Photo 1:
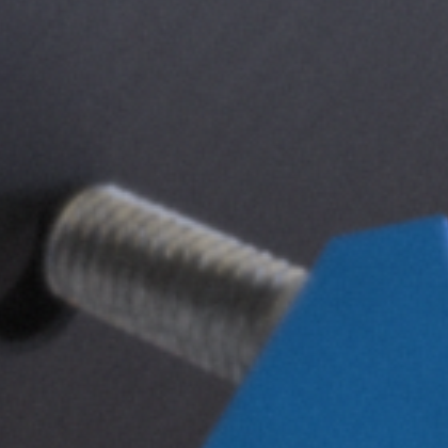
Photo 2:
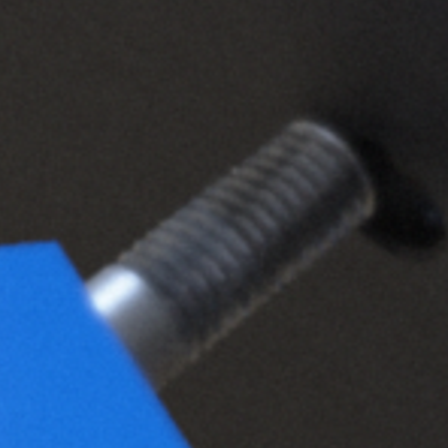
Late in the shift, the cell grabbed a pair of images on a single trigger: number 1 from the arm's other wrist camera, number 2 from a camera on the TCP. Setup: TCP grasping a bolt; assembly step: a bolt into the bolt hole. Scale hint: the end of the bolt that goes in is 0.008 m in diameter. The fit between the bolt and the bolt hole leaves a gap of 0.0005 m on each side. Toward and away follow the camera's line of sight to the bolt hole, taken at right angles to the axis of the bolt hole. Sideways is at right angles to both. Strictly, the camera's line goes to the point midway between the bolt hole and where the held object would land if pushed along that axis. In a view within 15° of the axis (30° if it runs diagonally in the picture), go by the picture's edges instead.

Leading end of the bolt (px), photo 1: (83, 240)
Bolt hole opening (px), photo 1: (42, 281)
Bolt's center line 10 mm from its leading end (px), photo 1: (198, 293)
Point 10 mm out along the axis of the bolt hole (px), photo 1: (152, 345)
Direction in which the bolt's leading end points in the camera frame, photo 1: [-0.78, -0.21, 0.59]
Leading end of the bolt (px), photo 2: (332, 167)
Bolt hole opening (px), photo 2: (382, 198)
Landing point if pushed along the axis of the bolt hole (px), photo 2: (335, 164)
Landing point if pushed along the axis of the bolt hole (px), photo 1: (80, 238)
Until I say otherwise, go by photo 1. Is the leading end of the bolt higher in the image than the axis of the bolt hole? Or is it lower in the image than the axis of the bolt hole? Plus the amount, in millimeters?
Higher, 3.6 mm
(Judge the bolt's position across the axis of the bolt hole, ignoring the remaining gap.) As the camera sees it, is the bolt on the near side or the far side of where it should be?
the far side
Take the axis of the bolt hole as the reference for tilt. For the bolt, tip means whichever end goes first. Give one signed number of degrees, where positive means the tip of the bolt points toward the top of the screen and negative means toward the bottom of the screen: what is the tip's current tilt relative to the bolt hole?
-3
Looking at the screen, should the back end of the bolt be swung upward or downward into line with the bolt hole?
downward
